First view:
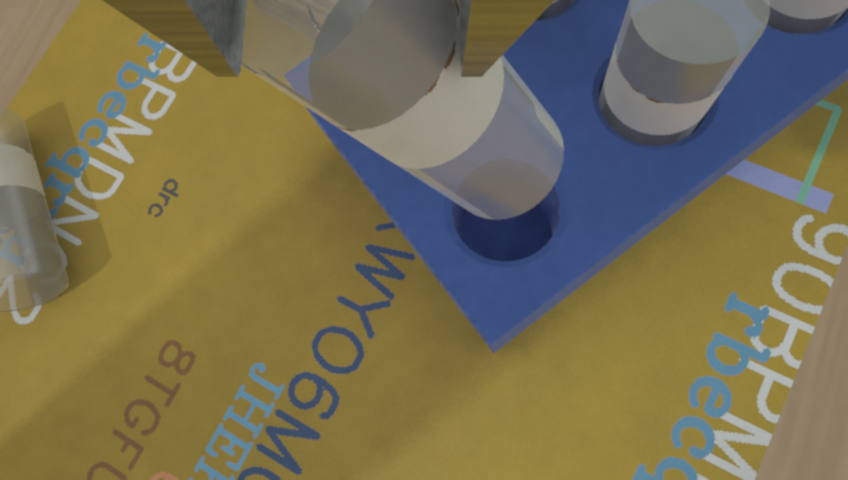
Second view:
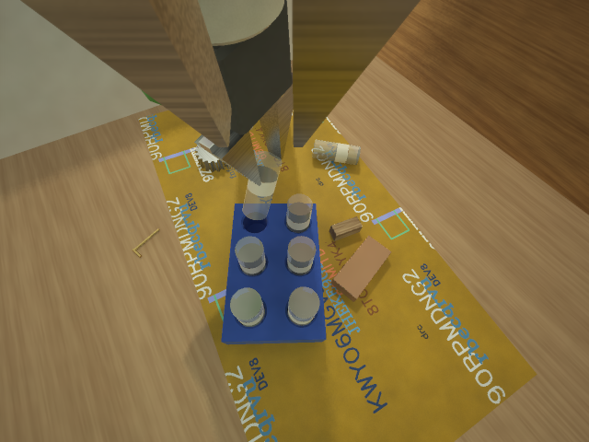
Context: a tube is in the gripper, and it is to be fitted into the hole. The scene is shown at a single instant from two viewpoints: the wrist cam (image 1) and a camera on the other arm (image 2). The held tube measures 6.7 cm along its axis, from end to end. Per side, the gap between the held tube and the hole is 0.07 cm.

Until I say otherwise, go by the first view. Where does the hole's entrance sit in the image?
[505, 206]
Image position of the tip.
[505, 162]
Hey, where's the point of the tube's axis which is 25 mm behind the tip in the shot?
[454, 115]
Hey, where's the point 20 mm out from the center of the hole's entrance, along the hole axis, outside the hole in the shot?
[505, 180]
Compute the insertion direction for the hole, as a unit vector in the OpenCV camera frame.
[0.14, 0.25, 0.96]
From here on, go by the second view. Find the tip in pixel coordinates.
[254, 212]
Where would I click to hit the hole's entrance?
[255, 221]
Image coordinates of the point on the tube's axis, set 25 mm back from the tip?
[259, 194]
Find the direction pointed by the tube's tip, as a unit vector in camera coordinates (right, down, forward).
[-0.28, 0.70, 0.65]
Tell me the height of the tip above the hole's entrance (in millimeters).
24.5 mm
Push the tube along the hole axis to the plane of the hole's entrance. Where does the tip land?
[256, 222]
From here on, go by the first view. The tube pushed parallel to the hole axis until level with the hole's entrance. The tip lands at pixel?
[505, 197]
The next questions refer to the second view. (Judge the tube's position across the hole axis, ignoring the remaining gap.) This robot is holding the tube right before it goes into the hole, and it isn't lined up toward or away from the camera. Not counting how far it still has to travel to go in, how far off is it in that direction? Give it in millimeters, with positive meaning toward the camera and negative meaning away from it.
+2.1 mm
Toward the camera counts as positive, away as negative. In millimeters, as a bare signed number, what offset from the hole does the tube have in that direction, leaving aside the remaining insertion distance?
2.1
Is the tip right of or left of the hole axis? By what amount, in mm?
Right, 1.7 mm
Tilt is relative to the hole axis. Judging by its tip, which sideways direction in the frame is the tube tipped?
Left
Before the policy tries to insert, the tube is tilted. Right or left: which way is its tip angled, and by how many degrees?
Left, 17 degrees
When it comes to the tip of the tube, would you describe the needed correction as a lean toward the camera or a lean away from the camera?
Away
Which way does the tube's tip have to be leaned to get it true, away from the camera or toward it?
Away
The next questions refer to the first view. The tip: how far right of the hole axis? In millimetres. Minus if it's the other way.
0.1
